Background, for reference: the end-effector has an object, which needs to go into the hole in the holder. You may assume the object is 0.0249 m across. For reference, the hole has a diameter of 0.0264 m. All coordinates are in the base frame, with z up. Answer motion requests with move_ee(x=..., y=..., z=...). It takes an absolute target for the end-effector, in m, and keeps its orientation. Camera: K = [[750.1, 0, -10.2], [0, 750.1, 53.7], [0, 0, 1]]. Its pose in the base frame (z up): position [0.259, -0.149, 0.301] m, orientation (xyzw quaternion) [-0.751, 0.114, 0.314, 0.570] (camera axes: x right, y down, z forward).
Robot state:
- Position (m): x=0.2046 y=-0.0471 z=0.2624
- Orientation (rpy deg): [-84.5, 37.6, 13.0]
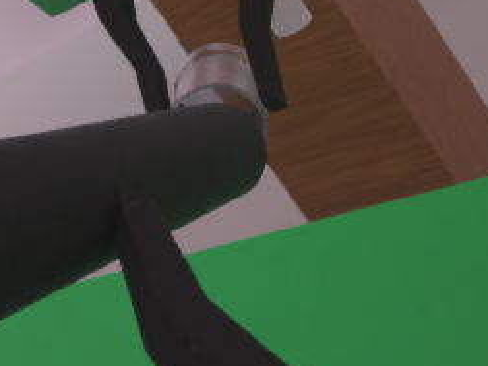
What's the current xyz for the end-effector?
x=0.2046 y=-0.0471 z=0.2624
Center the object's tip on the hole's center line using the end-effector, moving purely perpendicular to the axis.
move_ee(x=0.2027, y=-0.0476, z=0.2601)
